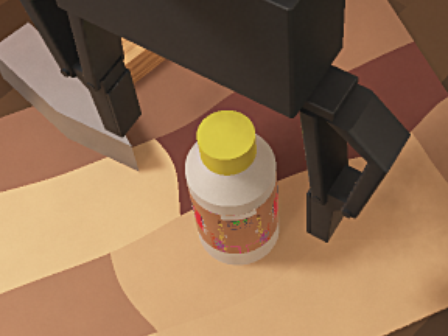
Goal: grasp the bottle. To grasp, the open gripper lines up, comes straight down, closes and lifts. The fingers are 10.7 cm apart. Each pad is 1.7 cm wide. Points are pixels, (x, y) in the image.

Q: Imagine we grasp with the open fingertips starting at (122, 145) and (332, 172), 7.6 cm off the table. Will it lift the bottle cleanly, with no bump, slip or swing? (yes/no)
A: yes
